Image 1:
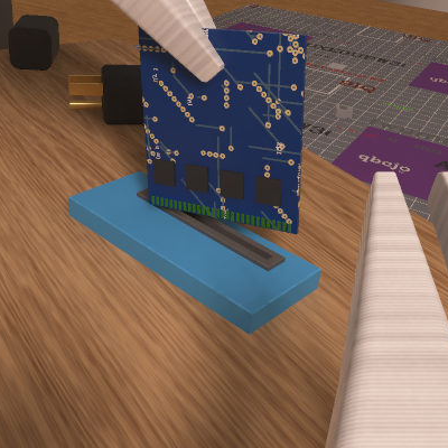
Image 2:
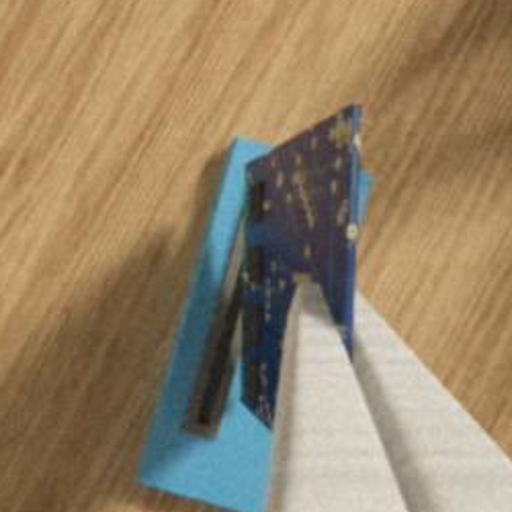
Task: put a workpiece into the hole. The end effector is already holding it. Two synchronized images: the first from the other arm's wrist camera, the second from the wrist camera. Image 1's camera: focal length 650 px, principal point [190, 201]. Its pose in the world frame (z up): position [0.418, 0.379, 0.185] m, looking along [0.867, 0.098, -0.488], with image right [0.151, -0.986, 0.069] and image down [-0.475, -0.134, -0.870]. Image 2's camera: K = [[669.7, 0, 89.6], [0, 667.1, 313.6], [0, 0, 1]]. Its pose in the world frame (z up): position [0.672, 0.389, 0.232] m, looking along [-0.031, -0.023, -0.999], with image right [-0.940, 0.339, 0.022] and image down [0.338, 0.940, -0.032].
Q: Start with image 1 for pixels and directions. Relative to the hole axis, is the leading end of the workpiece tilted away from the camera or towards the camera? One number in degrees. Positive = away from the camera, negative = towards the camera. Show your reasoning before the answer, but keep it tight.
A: If it were straight, the workpiece would be seen about 60° from end-on
It's seen about 64° from end-on
Its back end leans 64 - 60 = 4° away from the camera, so its leading end points towards the camera
=> -4

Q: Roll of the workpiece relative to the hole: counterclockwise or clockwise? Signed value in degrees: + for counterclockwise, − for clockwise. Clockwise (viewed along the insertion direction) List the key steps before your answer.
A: Across its leading end, its midline runs from [152, 203] to [294, 233]
Matched to the hole, that would run from [165, 196] to [283, 242]
So it's rolled about 16° counterclockwise
=> 16

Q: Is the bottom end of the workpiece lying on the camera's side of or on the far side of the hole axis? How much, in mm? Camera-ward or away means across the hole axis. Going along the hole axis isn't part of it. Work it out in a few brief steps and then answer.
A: Image 1: leading end at [219, 217], hole at [206, 222]
Image 2: leading end at [245, 284], hole at [234, 309]
Let g be the gap along the axis, d the offset away from image 1's camera, and s the offset to the right in image 1
s ≈ 5.0 mm
In image 1 it looks 2.1 mm out along the axis: 0.86 g + 0.51 d - 0.01 s = 2.1
In image 2 it looks 3.8 mm out along the axis: 0.23 g - 0.94 d - 0.24 s = 3.8
Solving: g = 4.9 mm, d = -4.1 mm
=> Camera's side, 4.1 mm

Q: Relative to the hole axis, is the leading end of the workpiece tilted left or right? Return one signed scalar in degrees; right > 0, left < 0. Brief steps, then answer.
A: Leading end at [219, 217]
50 mm back along its center line: [218, 85]
If it were straight, that would be at [233, 89]
The difference has a component of 15.6 px left
At about 2.97 px/mm, that's 15.6 / 2.97 = 5.3 mm
Its back end leans asin(5.3 / 50) = 6° that way, so its leading end points right
=> 6
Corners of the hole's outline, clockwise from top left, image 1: [147, 192], [153, 190], [273, 256], [267, 259]
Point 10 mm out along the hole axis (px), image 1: [208, 199]
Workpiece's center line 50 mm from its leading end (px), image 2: [309, 298]
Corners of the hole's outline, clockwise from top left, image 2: [259, 194], [272, 198], [208, 426], [195, 422]
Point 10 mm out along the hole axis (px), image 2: [243, 308]
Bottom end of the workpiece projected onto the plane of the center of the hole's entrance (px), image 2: [240, 286]
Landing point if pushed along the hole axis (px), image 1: [218, 229]

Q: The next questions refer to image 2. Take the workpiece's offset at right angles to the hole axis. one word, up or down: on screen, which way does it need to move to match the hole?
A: down

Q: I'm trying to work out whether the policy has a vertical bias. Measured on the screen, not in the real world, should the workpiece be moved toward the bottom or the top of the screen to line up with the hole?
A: Bottom
